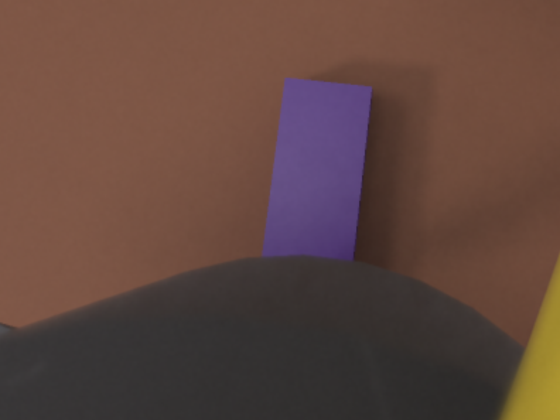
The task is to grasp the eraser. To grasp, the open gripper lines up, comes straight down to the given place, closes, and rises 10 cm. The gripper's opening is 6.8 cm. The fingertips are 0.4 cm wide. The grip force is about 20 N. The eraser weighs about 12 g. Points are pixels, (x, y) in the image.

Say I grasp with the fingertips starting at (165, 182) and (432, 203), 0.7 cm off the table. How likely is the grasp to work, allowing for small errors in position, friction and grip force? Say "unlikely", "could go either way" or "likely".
likely
